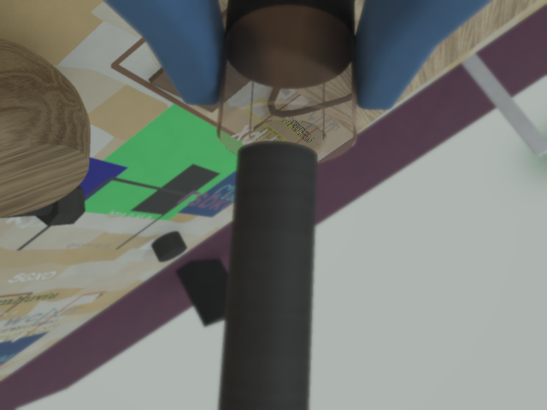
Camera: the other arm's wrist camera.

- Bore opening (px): (286, 139)
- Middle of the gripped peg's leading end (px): (277, 155)
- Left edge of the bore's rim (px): (249, 138)
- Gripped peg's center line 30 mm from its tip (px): (267, 340)
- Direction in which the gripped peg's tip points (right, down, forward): [0.05, -0.97, 0.23]
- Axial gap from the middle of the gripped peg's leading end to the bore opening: 6 mm
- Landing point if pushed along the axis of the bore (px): (278, 126)
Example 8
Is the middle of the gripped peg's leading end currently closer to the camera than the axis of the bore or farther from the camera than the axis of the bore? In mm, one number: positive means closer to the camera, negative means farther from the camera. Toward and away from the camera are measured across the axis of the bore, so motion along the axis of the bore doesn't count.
5
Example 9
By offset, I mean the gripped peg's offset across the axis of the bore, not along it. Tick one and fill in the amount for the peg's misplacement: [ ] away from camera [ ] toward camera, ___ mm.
Toward camera, 5 mm
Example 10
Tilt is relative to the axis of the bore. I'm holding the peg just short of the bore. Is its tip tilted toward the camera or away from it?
Toward the camera.
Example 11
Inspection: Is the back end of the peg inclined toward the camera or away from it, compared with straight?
The back end is inclined 5° away from the camera.
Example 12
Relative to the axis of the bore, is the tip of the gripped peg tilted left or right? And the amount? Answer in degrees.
Right, 1°
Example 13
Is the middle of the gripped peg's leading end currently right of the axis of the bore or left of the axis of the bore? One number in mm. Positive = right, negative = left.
-1
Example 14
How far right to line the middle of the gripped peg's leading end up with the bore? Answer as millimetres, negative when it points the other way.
1
